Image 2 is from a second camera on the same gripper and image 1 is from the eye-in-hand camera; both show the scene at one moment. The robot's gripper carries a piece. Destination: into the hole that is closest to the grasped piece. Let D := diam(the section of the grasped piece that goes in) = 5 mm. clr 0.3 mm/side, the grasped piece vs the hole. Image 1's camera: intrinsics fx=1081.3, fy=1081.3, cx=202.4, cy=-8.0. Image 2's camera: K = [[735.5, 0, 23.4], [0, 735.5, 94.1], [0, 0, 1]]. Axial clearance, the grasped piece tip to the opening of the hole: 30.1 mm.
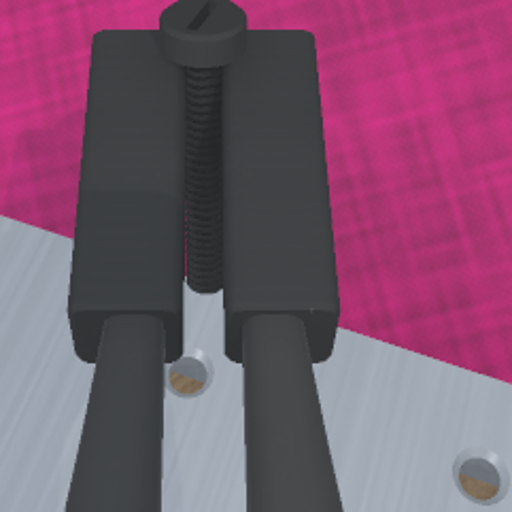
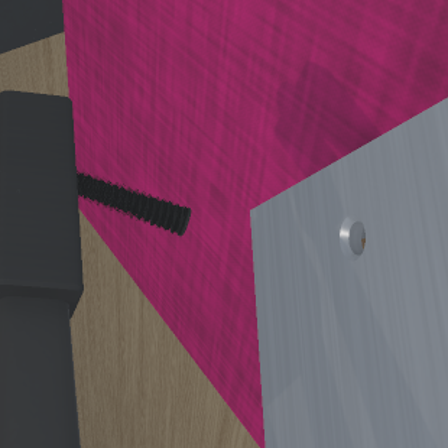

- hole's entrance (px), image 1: [187, 372]
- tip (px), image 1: [206, 281]
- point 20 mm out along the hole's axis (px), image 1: [186, 305]
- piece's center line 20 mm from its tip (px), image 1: [204, 149]
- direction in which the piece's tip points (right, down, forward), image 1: [0.01, 0.88, 0.47]
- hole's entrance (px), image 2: [352, 237]
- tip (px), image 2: [186, 222]
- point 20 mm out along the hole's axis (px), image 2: [238, 226]
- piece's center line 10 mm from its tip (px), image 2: [126, 200]
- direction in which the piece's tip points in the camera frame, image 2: [0.94, 0.33, -0.11]
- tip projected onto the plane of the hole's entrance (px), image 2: [363, 239]
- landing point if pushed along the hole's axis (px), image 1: [205, 386]
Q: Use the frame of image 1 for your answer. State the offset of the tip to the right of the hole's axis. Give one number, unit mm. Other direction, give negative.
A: +2.6
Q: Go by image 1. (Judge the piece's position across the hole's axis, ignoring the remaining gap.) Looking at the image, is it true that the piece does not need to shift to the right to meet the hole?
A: Yes
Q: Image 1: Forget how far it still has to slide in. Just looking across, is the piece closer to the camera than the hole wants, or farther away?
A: closer
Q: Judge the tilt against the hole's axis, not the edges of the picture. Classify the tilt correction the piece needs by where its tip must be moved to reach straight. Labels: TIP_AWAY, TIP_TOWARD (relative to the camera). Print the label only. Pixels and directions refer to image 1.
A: TIP_AWAY
